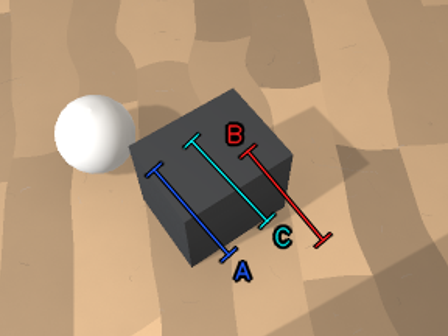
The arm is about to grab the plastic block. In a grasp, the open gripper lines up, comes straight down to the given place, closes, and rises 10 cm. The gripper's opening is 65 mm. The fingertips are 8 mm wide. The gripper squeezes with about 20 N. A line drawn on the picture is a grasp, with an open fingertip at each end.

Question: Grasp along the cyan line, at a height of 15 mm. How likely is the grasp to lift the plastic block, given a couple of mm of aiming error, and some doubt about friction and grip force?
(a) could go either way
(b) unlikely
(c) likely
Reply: c
